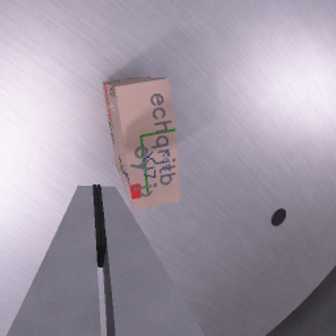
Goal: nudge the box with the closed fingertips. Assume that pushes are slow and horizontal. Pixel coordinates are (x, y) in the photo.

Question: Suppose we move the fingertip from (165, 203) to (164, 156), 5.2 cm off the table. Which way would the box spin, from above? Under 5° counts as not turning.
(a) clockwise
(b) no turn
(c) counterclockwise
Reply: c
